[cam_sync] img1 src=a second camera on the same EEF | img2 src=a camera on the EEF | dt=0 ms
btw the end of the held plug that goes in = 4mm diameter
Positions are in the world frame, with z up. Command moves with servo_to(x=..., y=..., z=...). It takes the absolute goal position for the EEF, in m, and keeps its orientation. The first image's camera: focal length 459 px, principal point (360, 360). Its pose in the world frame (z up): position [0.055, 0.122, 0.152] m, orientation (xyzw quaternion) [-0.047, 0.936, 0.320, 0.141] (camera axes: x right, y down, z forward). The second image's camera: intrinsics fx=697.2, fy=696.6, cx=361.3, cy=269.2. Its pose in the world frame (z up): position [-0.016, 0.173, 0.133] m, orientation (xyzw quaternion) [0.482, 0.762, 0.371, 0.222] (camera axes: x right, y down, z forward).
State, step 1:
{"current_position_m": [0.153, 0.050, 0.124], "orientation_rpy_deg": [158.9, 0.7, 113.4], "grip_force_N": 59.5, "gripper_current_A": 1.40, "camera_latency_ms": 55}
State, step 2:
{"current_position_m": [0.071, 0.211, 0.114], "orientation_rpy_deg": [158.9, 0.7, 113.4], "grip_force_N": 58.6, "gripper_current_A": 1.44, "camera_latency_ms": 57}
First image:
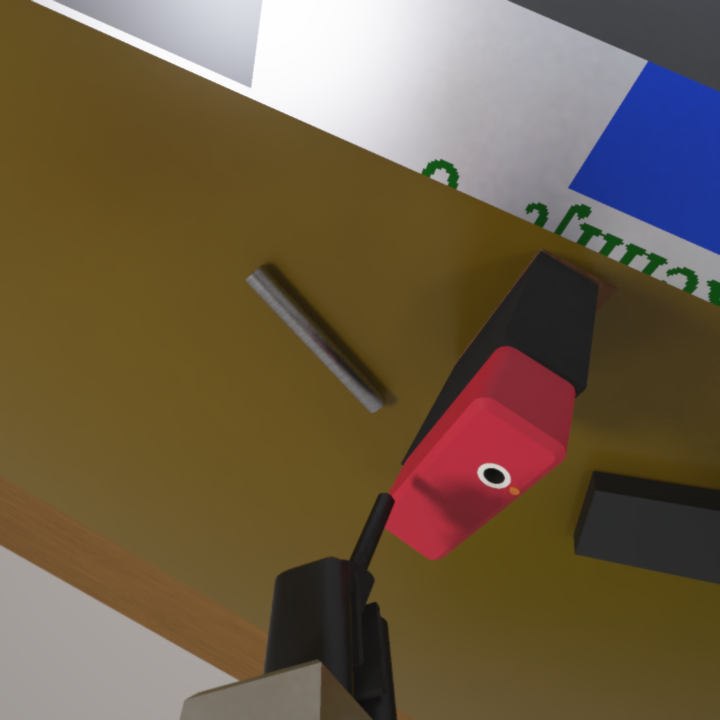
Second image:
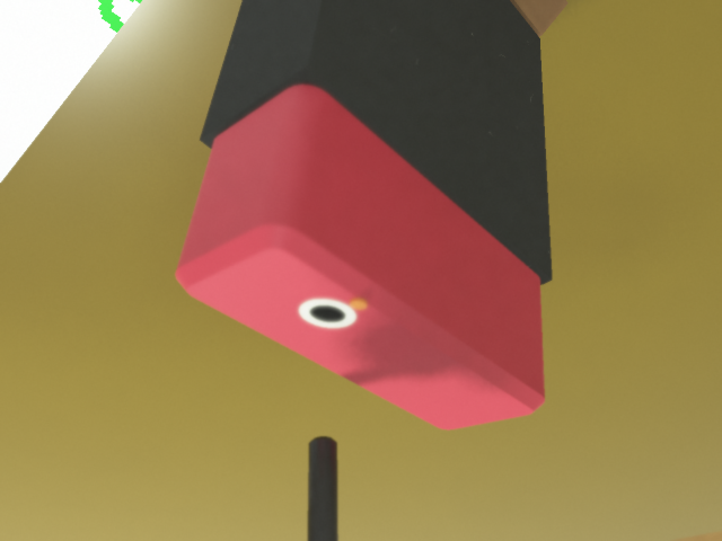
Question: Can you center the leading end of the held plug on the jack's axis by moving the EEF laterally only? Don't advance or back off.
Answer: servo_to(x=0.051, y=0.202, z=0.117)
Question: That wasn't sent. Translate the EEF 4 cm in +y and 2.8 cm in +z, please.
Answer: servo_to(x=0.071, y=0.251, z=0.142)
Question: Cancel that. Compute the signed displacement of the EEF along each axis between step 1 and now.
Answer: [-0.082, 0.161, -0.010]
